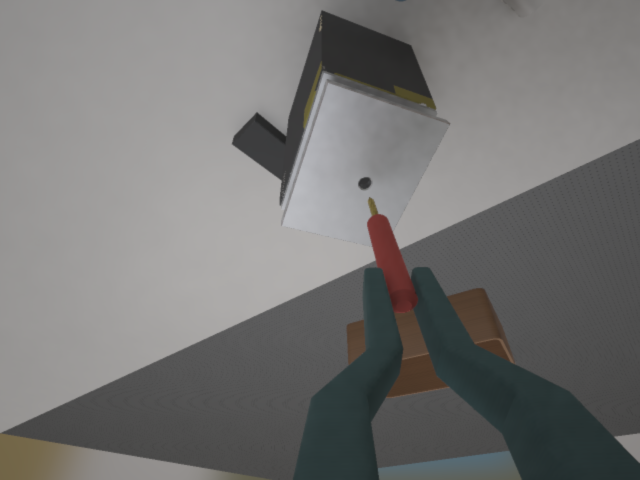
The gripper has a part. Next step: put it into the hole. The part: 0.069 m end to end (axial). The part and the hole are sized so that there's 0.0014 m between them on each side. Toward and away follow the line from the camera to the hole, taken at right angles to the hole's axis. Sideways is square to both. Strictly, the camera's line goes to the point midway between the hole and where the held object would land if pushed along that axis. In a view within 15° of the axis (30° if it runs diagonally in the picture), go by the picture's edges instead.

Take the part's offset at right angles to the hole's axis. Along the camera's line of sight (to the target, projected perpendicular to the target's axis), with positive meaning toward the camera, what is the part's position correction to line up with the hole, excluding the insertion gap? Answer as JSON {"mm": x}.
{"mm": 1.1}
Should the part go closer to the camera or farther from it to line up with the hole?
Closer
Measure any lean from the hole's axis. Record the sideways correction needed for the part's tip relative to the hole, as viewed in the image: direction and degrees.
Left, 2°
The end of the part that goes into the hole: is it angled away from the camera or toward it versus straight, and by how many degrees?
Away from the camera, 7°
